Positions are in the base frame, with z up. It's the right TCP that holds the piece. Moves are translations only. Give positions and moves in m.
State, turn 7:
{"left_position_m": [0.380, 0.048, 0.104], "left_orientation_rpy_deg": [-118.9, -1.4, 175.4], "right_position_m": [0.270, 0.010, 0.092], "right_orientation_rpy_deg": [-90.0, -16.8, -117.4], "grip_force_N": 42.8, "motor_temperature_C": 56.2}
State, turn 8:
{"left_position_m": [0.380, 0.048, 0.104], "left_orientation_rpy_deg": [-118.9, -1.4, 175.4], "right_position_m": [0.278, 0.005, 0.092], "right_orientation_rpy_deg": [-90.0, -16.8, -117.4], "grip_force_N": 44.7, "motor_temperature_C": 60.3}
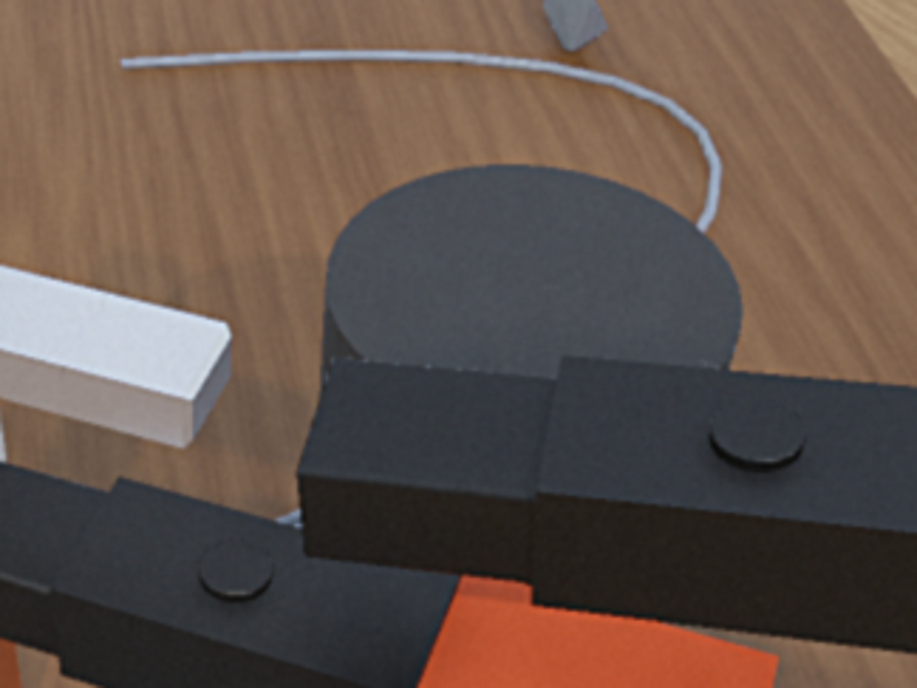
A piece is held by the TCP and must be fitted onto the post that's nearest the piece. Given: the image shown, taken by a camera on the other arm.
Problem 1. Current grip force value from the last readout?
44.7 N
